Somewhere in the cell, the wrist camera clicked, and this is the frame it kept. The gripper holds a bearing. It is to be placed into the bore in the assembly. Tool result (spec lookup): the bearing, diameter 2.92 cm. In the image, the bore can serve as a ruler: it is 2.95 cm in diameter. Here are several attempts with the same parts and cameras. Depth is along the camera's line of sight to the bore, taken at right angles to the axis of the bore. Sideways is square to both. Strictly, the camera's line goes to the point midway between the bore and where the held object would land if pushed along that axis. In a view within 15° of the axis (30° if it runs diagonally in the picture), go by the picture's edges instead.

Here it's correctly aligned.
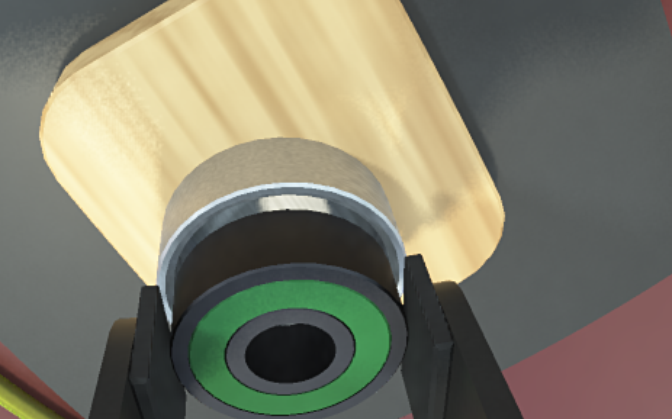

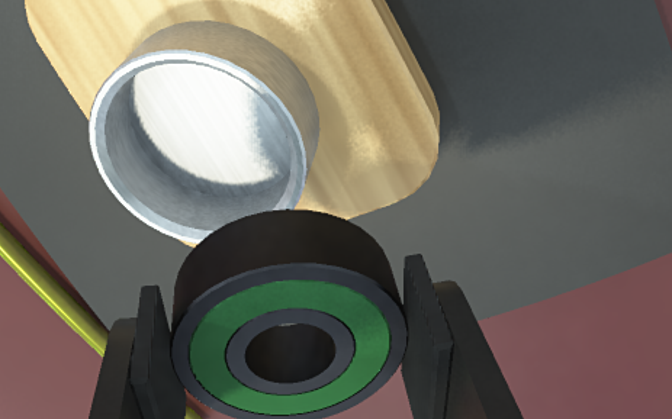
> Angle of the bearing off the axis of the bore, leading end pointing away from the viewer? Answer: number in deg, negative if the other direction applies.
+7
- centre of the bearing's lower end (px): (284, 296)
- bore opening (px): (191, 156)
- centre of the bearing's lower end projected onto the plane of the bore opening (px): (306, 228)
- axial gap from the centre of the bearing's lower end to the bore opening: 15 mm

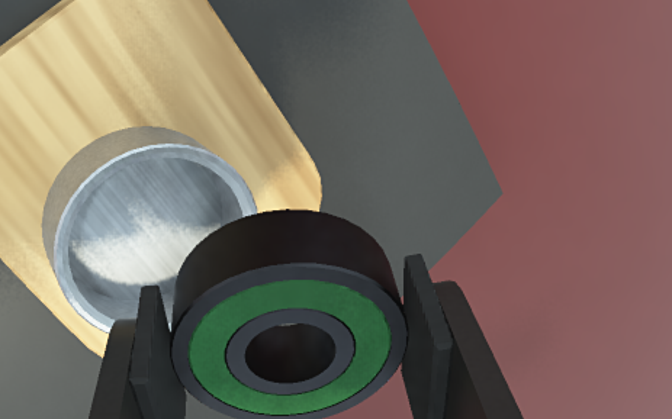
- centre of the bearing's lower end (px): (284, 296)
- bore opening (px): (162, 248)
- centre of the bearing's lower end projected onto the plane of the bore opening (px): (216, 234)
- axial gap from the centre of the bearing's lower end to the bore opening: 24 mm
